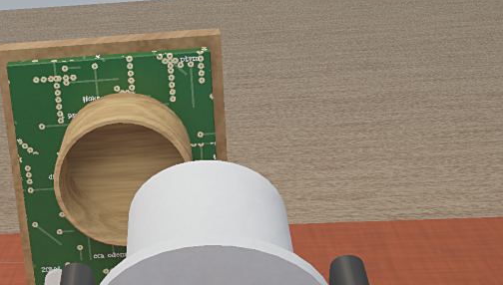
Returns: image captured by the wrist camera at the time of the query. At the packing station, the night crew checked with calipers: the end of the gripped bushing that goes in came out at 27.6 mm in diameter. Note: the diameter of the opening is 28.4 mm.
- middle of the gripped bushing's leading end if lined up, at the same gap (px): (117, 256)
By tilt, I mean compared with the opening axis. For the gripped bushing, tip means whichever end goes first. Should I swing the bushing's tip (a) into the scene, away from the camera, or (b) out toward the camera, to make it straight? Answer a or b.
a
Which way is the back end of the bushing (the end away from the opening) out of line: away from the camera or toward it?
Away from the camera
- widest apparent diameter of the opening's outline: 130 px
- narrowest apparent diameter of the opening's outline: 119 px
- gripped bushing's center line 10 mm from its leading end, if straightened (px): (211, 249)
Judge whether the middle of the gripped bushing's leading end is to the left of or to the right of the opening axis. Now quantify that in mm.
16 mm right
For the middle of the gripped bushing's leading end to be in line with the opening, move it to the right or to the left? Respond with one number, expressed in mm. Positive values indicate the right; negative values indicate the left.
-16
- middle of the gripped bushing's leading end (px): (206, 220)
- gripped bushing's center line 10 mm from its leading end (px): (209, 264)
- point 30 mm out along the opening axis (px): (117, 257)
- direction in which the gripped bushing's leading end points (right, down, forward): [0.05, -0.53, 0.85]
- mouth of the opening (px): (123, 183)
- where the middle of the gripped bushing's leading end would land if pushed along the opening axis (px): (197, 152)
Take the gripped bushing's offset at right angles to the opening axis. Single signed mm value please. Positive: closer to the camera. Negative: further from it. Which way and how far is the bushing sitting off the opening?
7
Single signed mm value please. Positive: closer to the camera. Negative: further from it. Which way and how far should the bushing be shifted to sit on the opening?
-7
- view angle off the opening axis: 25.7°
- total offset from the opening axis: 17 mm
